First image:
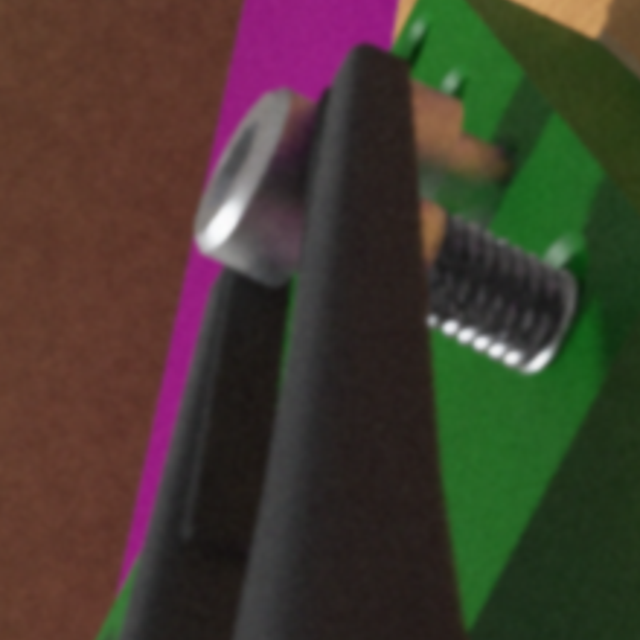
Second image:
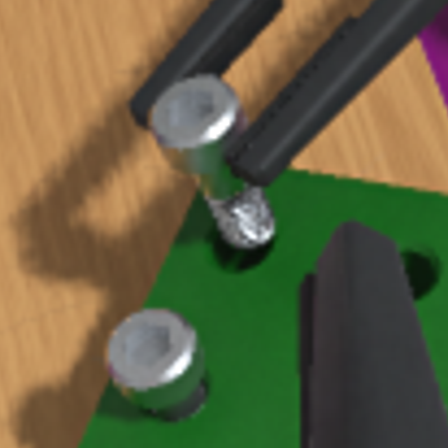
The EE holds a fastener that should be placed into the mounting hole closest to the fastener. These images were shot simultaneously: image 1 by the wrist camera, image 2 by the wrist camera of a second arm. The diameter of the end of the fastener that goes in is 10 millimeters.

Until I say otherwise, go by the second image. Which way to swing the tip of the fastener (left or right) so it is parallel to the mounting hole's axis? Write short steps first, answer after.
Tip at (250, 226)
30 mm back along its center line: (195, 116)
If it were straight, that would be at (206, 119)
The difference has a component of 9.0 px left
At about 6.07 px/mm, that's 9.0 / 6.07 = 1.5 mm
Its tail end leans asin(1.5 / 30) = 3° that way, so its tip points right
Final answer: Left

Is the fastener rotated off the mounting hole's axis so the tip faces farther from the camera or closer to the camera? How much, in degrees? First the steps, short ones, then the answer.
If it were straight, the fastener would be seen about 39° from end-on
It's seen about 42° from end-on
Its tail end leans 42 - 39 = 3° farther from the camera, so its tip points closer to the camera
Final answer: 3 deg closer

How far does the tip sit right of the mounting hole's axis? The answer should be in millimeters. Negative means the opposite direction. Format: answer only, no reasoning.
3.0

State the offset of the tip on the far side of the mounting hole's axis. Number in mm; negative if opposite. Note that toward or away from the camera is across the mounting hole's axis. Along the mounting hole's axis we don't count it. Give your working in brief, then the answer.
The second image: tip at (250, 226), mounting hole at (239, 242)
The first image: tip at (548, 324), mounting hole at (550, 300)
Let g be the gap along the axis, d the offset away from the second image's camera, and s the offset to the right in the second image
s ≈ 3.0 mm
In the second image it looks 1.8 mm out along the axis: 0.62 g + 0.78 d - 0.01 s = 1.8
In the first image it looks -0.6 mm out along the axis: 0.93 g - 0.33 d - 0.15 s = -0.6
Solving: g = 0.5 mm, d = 1.9 mm
Final answer: 1.9
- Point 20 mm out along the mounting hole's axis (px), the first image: (355, 218)
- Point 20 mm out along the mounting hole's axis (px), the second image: (209, 174)
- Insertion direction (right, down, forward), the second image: [0.22, 0.48, 0.85]
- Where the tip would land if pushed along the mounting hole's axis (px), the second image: (251, 228)
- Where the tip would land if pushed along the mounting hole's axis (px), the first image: (553, 326)
